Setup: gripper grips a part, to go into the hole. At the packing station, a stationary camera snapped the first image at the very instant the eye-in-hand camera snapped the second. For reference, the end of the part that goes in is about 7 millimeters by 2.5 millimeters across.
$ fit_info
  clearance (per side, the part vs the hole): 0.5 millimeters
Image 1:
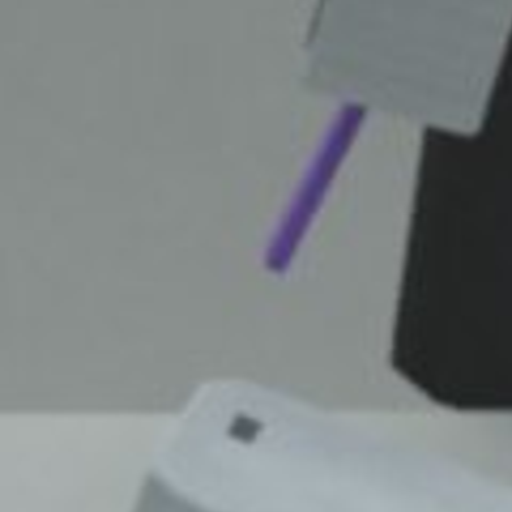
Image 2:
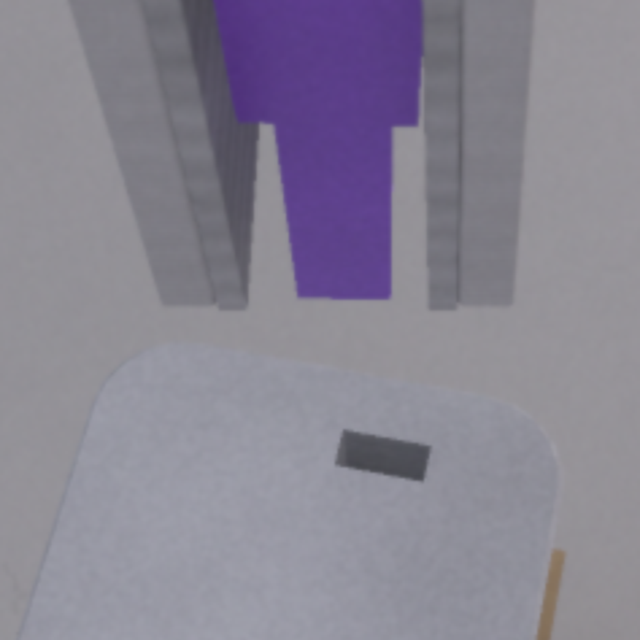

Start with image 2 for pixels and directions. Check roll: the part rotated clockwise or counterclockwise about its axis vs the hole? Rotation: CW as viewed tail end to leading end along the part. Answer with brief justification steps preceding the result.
Across its leading end, its midline runs from [297, 282] to [391, 284]
Matched to the hole, that would run from [299, 274] to [390, 292]
So it's rolled about 11° counterclockwise
Answer: Counterclockwise
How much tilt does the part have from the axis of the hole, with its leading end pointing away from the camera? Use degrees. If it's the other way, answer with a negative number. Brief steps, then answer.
If it were straight, the part would be seen about 30° from end-on
It's seen about 23° from end-on
Its tail end leans 30 - 23 = 7° toward the camera, so its leading end points away from the camera
Answer: +7
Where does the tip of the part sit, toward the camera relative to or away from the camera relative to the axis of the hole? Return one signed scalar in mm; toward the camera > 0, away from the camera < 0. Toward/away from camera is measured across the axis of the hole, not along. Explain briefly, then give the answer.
Image 2: leading end at [344, 283], hole at [383, 455]
Image 1: leading end at [273, 260], hole at [244, 428]
Let g be the gap along the axis, d the offset away from image 2's camera, and s the offset to the right in image 2
s ≈ -2.0 mm
In image 2 it looks 13.1 mm out along the axis: 0.4 g + 0.92 d + 0.02 s = 13.1
In image 1 it looks 20.3 mm out along the axis: 0.92 g - 0.08 d + 0.38 s = 20.3
Solving: g = 23.3 mm, d = 4.2 mm
Answer: -4.2
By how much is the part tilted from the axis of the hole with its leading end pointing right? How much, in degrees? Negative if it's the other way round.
-1
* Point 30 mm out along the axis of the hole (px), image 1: [324, 214]
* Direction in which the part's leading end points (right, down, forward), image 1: [-0.44, 0.81, 0.39]
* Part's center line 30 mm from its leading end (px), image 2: [332, 82]
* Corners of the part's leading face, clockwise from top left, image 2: [298, 267], [391, 268], [390, 300], [297, 298]
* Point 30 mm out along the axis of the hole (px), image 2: [372, 286]
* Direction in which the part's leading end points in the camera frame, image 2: [-0.04, 0.29, 0.96]
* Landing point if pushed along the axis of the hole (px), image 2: [357, 413]
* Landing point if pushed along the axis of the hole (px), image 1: [212, 426]
